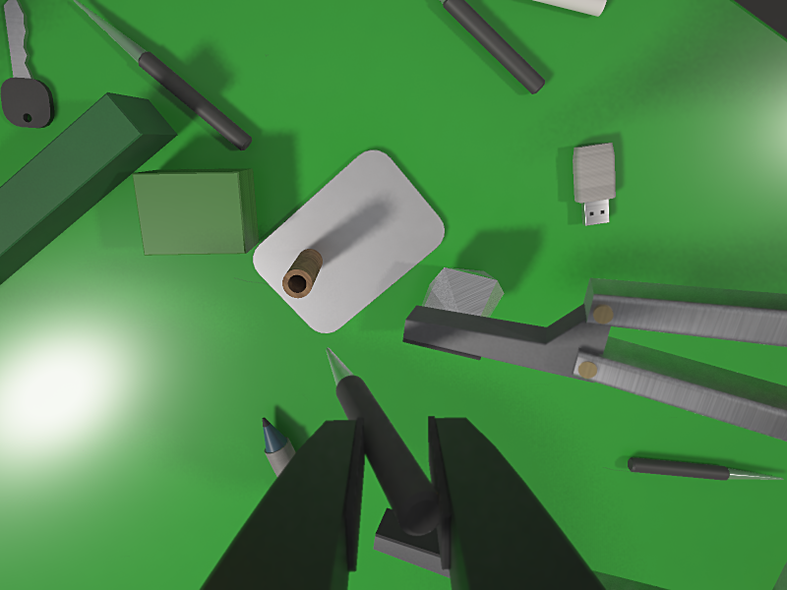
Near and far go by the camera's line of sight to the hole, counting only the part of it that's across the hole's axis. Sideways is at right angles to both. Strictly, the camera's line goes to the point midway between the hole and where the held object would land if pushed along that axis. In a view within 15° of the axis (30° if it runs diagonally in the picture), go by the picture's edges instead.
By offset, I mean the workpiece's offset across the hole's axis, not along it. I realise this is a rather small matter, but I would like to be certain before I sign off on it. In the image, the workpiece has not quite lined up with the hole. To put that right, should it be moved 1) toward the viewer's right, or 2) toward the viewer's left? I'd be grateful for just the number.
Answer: 2
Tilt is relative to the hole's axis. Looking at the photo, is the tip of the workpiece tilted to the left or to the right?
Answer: To the left.
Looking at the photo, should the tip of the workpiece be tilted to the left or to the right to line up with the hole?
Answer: To the right.
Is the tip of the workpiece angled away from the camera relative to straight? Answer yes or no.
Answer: yes
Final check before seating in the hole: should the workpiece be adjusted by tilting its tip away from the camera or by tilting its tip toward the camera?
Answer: It should be adjusted by tilting its tip 10° toward the camera.
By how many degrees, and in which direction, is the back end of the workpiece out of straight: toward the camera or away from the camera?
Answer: 10°, toward the camera
